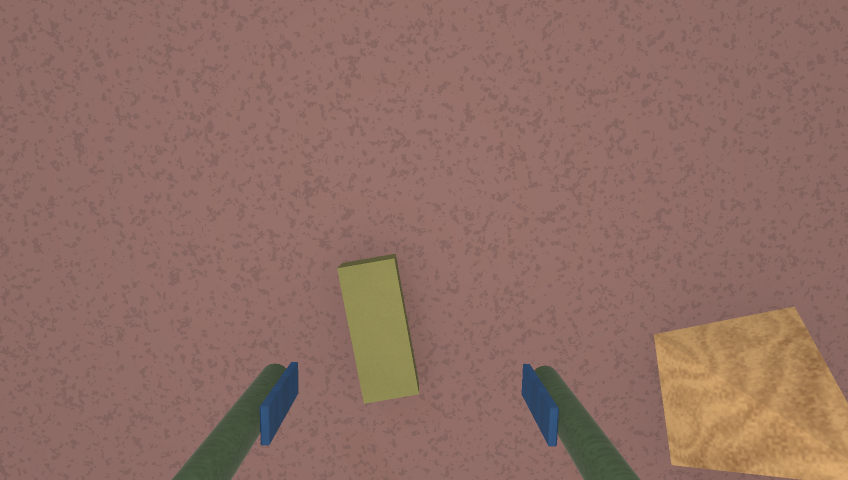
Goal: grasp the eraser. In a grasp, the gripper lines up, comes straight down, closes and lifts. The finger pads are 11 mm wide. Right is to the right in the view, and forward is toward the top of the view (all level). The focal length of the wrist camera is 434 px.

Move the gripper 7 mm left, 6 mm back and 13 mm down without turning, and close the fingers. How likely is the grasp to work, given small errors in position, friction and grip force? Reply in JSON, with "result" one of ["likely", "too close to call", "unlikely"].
{"result": "too close to call"}

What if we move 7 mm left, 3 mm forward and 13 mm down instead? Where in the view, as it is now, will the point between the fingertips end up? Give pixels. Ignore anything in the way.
[391, 354]

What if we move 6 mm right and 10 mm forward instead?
[428, 347]

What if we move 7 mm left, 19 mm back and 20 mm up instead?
[387, 470]

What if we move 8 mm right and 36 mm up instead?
[444, 441]
